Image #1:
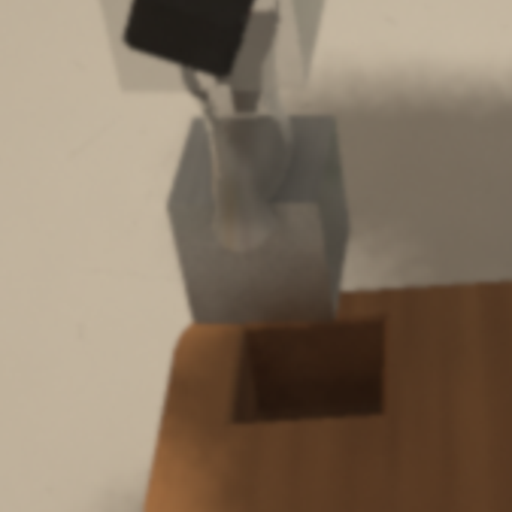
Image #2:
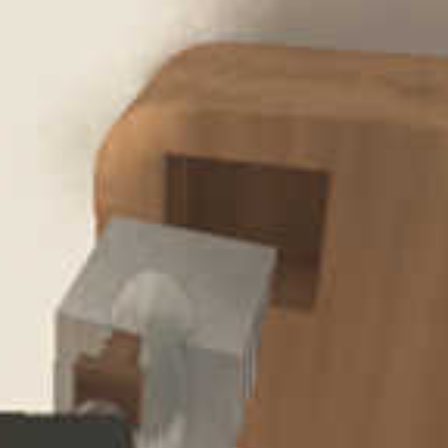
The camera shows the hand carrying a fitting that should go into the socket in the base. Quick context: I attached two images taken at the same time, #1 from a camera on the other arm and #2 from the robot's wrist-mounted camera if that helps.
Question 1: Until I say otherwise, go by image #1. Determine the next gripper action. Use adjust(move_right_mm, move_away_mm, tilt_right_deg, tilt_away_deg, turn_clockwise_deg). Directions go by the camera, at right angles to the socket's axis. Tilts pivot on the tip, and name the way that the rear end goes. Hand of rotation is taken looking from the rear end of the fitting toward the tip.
adjust(2.5, -0.5, 1, 3, -4)

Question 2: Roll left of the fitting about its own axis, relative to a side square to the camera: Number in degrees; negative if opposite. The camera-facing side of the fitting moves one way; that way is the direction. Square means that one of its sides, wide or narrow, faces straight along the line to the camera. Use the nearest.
14.4
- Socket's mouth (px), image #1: [310, 367]
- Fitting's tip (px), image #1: [274, 278]
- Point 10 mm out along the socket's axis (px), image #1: [300, 303]
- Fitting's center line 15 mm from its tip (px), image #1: [256, 176]
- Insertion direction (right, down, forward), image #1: [0.03, 0.81, 0.59]
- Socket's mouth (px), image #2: [239, 236]
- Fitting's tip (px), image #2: [187, 295]
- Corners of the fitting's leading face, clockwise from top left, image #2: [118, 216], [273, 247], [253, 370], [111, 336]
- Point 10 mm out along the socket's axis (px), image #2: [220, 280]
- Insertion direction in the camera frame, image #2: [0.38, -0.48, 0.79]
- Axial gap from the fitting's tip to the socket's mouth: 13.8 mm
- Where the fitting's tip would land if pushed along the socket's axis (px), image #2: [216, 233]
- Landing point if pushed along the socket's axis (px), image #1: [289, 368]
